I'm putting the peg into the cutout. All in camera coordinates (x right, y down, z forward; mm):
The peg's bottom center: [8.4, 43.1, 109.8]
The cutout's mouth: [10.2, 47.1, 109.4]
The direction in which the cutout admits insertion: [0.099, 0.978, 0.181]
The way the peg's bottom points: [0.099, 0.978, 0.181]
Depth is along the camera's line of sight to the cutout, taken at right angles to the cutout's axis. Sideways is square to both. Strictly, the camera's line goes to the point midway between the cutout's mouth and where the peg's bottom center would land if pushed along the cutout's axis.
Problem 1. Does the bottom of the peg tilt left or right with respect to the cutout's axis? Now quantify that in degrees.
0°

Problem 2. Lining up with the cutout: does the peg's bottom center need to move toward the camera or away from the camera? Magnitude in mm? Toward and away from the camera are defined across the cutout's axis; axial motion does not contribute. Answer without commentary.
Toward, 1.0 mm

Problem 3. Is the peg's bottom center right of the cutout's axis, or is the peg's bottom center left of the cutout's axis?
Left
